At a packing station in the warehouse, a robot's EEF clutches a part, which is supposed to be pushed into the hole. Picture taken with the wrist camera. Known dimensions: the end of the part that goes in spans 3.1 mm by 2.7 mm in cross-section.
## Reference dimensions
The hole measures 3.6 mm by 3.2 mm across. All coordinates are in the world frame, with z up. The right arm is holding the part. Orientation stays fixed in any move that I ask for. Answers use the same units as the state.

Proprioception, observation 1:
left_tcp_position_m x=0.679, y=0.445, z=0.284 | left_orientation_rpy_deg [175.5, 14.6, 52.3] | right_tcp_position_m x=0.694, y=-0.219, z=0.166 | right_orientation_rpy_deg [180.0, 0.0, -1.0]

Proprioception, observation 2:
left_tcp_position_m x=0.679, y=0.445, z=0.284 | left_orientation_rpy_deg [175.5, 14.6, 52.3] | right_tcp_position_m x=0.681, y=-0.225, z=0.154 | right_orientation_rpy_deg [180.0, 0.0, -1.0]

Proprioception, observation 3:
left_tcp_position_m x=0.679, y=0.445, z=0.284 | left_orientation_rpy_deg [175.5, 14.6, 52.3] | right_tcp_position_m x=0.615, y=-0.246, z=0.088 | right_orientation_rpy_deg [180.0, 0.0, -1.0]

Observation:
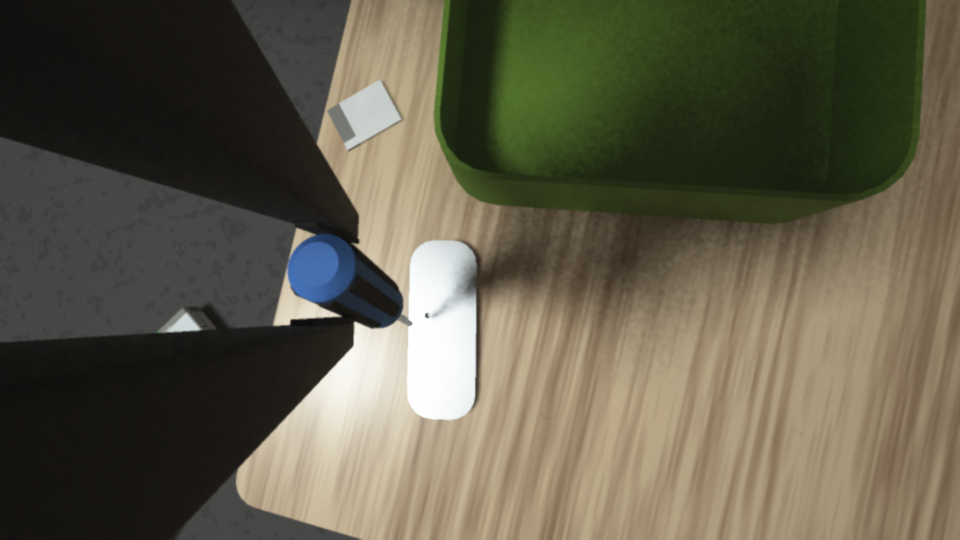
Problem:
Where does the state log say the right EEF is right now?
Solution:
x=0.615, y=-0.246, z=0.088
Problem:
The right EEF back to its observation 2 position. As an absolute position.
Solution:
x=0.681, y=-0.225, z=0.154
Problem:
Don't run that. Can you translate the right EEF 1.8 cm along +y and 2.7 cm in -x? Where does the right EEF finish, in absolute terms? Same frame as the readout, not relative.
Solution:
x=0.588, y=-0.228, z=0.088
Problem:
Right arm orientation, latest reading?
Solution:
[180.0, 0.0, -1.0]
